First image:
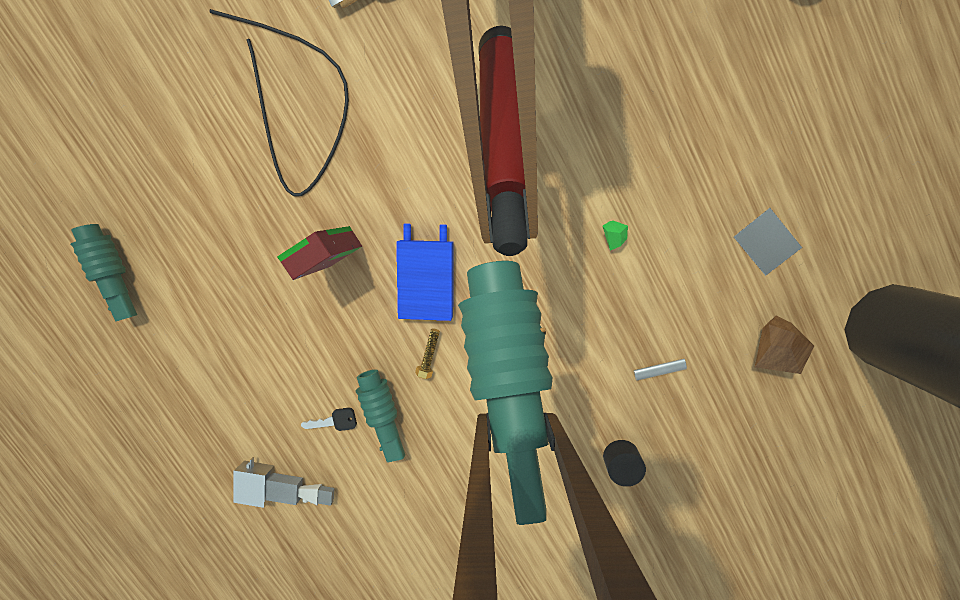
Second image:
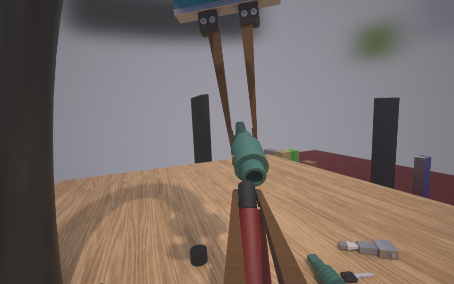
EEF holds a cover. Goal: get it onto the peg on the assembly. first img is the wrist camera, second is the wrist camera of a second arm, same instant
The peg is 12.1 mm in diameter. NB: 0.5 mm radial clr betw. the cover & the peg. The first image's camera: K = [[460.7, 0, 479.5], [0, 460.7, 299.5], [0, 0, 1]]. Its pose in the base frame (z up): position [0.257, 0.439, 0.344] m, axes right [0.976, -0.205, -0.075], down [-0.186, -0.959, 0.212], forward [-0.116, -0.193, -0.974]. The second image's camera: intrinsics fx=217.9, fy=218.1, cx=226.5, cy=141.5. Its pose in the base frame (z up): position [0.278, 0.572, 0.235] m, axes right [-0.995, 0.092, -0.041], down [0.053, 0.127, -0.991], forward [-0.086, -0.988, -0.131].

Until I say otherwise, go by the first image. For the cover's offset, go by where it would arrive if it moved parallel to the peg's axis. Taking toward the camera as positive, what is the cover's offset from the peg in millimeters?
-3.0 mm
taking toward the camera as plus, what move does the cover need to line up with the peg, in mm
+3.0 mm
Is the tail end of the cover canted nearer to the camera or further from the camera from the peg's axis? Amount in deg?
further, 18°
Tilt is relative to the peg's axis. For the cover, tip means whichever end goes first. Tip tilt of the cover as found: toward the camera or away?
As found, the tip is tilted 18° toward the camera.
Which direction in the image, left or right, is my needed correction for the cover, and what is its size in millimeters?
Right, 6.2 mm
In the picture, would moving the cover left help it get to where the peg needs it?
No
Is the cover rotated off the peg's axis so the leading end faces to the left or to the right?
left
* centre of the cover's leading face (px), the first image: (493, 268)
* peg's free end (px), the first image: (510, 249)
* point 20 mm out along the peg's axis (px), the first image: (513, 300)
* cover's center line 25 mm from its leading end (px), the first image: (504, 340)
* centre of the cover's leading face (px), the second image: (254, 177)
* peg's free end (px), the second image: (246, 182)
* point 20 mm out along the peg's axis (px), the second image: (244, 160)
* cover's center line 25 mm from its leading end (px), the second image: (248, 158)
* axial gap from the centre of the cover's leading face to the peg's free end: 5.7 mm
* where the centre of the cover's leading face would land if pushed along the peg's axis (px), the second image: (255, 184)
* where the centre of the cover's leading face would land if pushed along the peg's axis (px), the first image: (492, 255)
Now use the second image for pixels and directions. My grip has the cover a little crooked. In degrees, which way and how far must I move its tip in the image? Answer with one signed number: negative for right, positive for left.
7°
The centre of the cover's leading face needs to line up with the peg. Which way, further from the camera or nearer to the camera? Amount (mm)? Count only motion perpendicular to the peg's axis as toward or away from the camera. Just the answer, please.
nearer, 3.1 mm
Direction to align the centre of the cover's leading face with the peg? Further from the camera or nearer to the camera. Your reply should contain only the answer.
nearer
